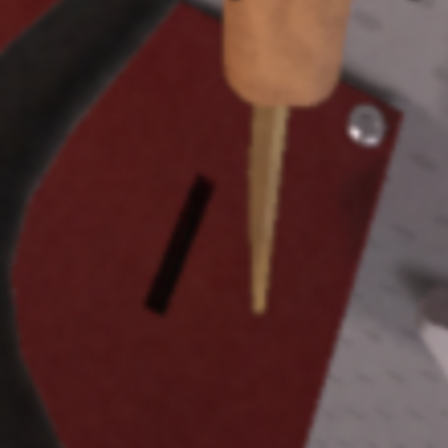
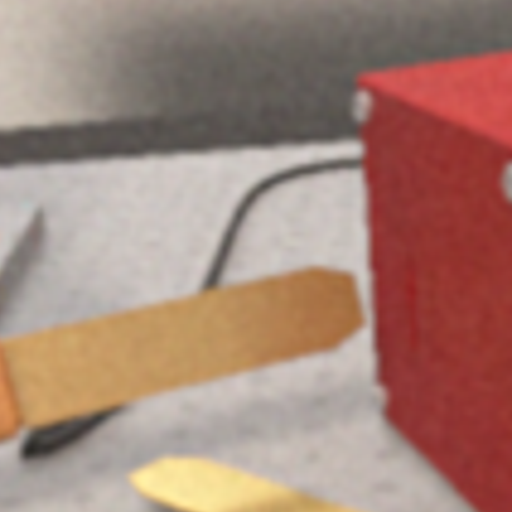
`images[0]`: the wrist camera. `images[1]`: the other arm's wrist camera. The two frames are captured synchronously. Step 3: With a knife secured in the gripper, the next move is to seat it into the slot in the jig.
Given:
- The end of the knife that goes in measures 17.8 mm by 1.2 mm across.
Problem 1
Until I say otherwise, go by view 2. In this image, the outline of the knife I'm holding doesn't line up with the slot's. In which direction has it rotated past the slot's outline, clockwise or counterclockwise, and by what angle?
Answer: Counterclockwise, 25°.

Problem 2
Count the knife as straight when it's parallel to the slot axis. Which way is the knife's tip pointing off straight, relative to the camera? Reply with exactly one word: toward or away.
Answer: away

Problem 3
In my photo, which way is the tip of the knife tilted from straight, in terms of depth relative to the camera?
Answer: Away from the camera

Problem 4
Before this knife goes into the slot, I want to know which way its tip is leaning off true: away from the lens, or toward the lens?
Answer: Away from the lens

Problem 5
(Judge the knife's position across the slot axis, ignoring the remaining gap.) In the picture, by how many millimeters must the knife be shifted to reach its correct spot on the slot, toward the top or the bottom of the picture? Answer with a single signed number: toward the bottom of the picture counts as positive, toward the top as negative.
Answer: +3 mm

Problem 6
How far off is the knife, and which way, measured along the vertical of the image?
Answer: 3 mm toward the top

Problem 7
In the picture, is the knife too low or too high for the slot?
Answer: It's too high in the picture.

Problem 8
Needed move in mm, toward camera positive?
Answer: 11 mm

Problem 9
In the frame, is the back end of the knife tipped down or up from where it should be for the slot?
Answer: down
